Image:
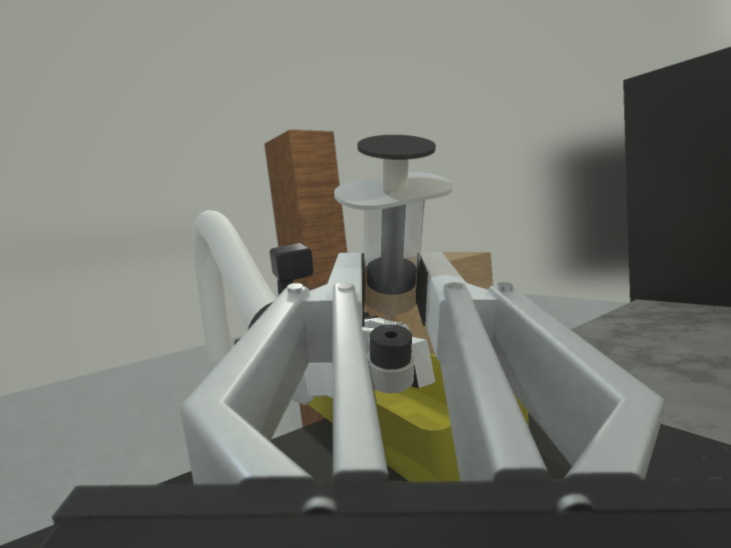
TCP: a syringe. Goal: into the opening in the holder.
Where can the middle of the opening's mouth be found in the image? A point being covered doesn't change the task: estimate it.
(391, 334)

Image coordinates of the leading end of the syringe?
(389, 325)

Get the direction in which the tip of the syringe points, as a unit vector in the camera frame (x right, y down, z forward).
[0.00, 0.85, 0.52]

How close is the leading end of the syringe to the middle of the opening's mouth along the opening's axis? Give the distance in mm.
8 mm

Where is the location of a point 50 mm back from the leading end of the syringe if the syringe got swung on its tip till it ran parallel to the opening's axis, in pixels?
(391, 210)

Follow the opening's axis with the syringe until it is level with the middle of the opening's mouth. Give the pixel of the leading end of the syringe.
(389, 342)

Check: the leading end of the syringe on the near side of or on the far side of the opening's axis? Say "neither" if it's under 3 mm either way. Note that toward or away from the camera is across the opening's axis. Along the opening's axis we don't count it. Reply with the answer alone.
near side

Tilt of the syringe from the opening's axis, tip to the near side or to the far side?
far side

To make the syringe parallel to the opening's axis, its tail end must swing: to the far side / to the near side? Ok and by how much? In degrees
far side, 8.2°

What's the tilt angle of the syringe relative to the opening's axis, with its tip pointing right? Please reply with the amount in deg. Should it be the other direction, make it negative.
-0.8

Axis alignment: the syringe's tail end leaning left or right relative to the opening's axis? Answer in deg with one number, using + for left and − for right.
-0.8

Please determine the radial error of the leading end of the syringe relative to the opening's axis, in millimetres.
6 mm
